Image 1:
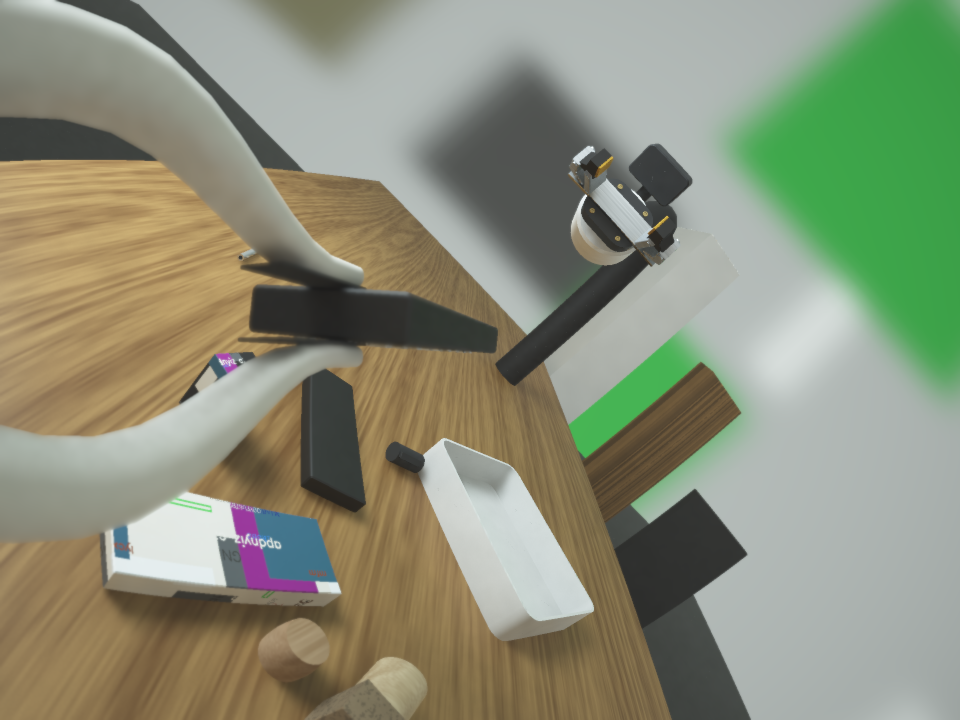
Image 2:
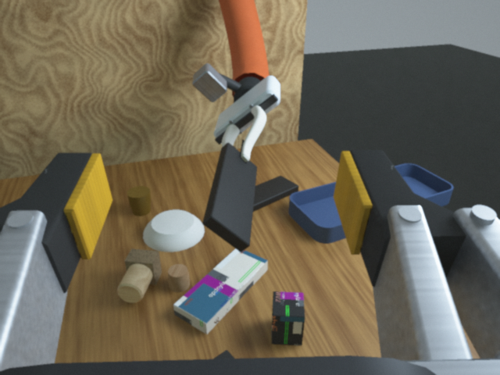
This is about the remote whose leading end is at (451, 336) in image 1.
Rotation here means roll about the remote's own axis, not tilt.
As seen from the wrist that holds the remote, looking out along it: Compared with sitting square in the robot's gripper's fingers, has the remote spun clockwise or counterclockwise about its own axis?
clockwise
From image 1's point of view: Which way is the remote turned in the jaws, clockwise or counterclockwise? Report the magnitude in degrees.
clockwise, 6°
